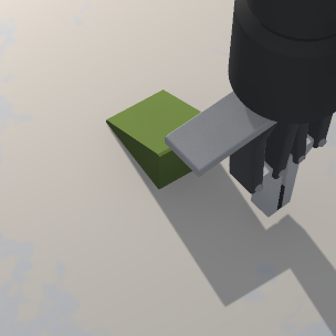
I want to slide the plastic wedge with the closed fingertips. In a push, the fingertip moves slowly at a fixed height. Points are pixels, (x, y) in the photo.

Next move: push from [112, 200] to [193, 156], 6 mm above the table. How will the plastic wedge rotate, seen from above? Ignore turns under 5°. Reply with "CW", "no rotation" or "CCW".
CCW
